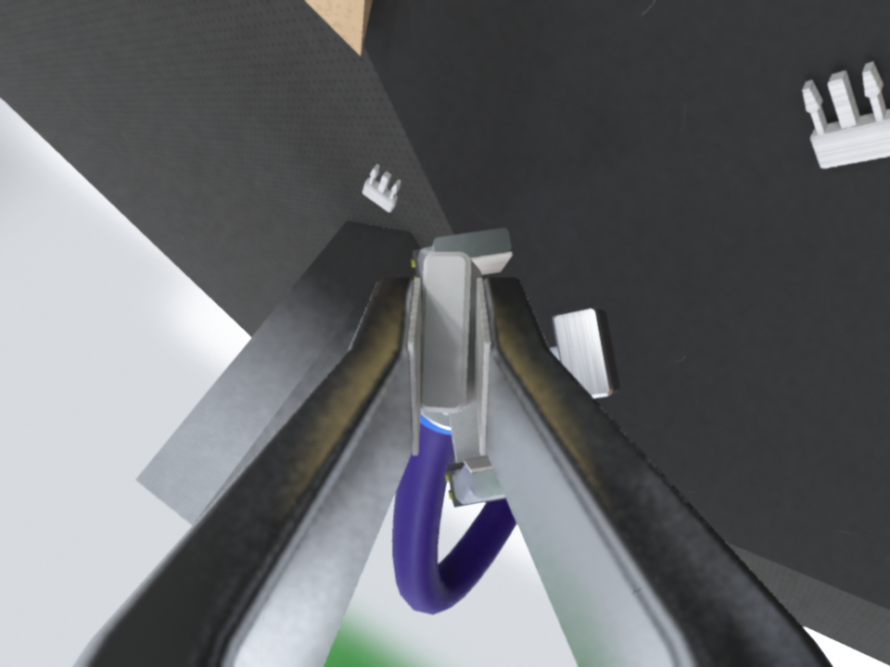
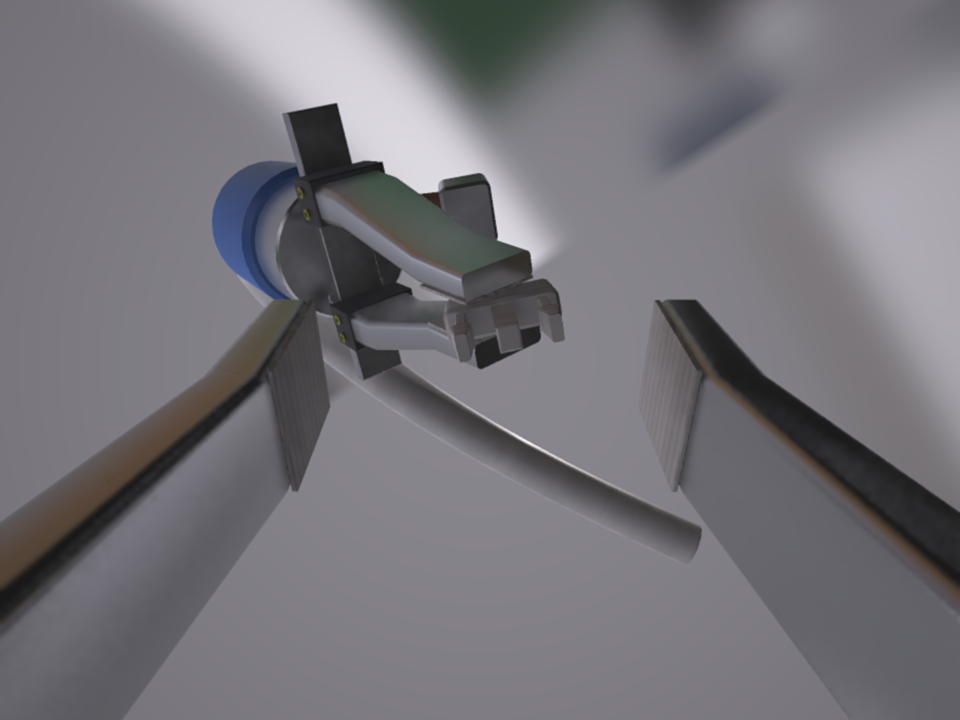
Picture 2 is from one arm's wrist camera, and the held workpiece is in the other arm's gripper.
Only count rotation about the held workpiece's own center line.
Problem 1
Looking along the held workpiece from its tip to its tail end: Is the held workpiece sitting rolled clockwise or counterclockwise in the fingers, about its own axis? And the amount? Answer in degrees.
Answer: 2° counterclockwise
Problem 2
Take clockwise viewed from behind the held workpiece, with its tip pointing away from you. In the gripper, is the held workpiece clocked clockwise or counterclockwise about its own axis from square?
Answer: Clockwise
